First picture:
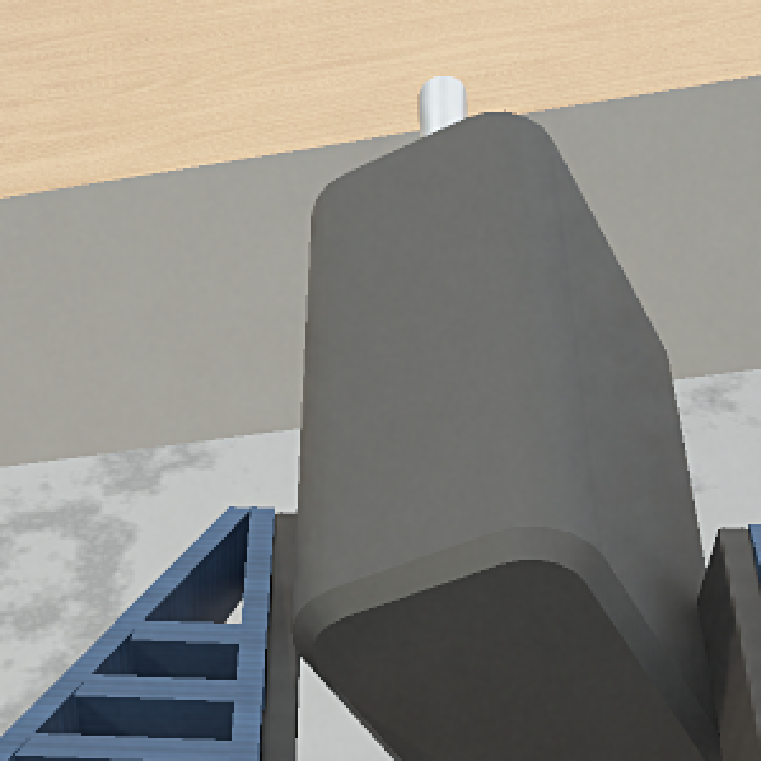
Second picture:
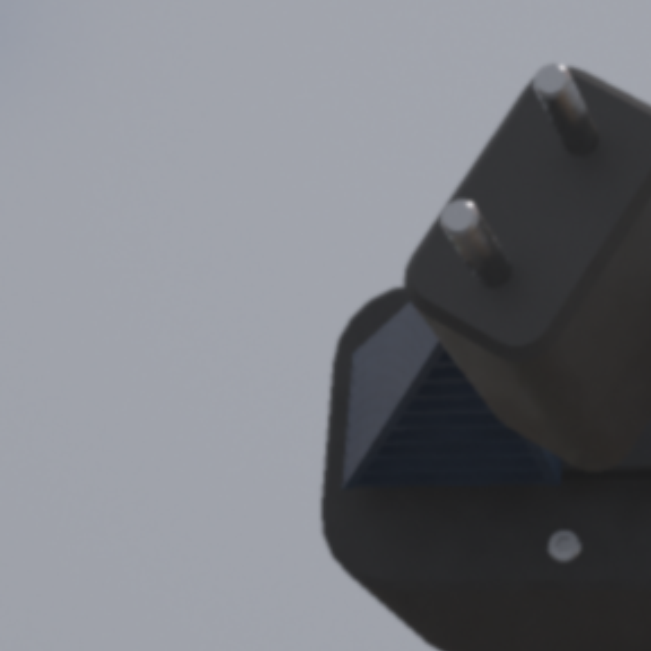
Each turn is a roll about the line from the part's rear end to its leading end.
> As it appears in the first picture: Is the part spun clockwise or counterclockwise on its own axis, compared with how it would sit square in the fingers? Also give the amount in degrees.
Counterclockwise, 31 degrees
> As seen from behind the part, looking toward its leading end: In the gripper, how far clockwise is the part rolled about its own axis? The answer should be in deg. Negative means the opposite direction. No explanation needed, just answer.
-31
